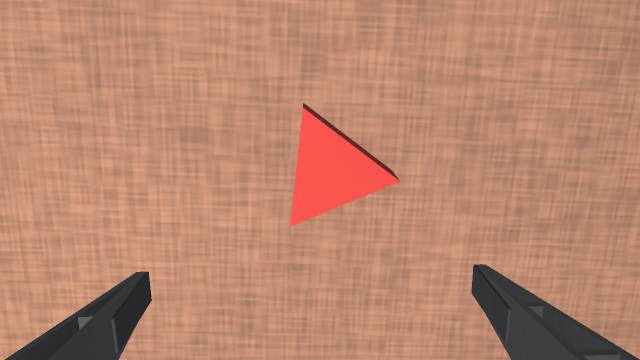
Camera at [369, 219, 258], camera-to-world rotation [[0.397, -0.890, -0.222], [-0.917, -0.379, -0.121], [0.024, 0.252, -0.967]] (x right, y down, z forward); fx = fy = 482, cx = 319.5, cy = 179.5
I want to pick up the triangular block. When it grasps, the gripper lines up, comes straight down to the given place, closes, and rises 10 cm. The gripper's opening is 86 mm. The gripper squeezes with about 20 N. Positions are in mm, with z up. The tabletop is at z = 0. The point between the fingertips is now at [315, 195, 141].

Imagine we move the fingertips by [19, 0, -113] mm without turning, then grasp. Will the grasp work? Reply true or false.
false

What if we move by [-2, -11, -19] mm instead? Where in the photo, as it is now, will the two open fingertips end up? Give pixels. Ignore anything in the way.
[202, 275] and [481, 269]

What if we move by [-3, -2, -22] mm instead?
[175, 262] and [450, 256]
